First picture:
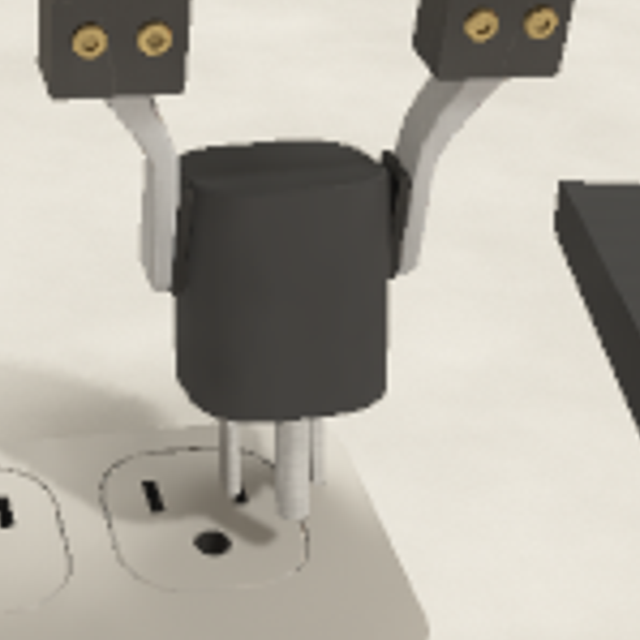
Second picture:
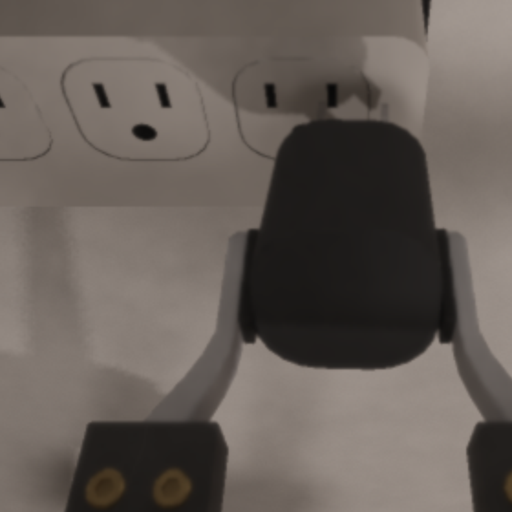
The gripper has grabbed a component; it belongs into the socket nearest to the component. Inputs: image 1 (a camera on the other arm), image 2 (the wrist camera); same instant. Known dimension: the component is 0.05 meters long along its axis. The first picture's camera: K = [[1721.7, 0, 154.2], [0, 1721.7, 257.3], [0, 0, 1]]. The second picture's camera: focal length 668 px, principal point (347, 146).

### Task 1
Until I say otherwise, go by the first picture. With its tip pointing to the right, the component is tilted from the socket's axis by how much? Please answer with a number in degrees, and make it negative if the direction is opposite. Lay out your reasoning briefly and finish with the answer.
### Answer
Tip at (281, 497)
30 mm back along its center line: (278, 301)
If it were straight, that would be at (303, 329)
The difference has a component of 26.9 px to the left
At about 7.3 px/mm, that's 26.9 / 7.3 = 3.7 mm
Its rear end leans asin(3.7 / 30) = 7° that way, so its tip points to the right
Answer: 7
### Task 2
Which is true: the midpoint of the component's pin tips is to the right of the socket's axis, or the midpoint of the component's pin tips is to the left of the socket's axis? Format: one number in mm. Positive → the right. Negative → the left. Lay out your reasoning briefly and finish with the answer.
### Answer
Tip at (281, 497), socket at (203, 515)
Gap along the axis ≈ 4.3 mm
Pushed straight in, it lands at (278, 520)
Its miss has a component of 75.1 px to the right
Scale that way ≈ 6.86 px/mm
Offset = 75.1 / 6.86 = 10.9 mm
Answer: 10.9
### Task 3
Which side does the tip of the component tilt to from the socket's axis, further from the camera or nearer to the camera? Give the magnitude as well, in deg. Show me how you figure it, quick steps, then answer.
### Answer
Tip at (281, 497)
30 mm back along its center line: (278, 301)
If it were straight, that would be at (303, 329)
The difference has a component of 32.9 px further from the camera
At about 4.14 px/mm, that's 32.9 / 4.14 = 7.9 mm
Its rear end leans asin(7.9 / 30) = 15° that way, so its tip points nearer to the camera
Answer: nearer, 15°
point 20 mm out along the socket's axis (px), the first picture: (213, 407)
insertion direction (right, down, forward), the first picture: [-0.06, 0.84, 0.55]
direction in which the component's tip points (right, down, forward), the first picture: [0.03, 0.96, 0.29]
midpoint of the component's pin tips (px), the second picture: (353, 136)
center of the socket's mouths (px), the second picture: (302, 113)
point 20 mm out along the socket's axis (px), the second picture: (297, 187)
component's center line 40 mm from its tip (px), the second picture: (347, 262)
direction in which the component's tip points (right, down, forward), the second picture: [0.03, -0.51, 0.86]
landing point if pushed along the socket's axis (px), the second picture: (353, 121)
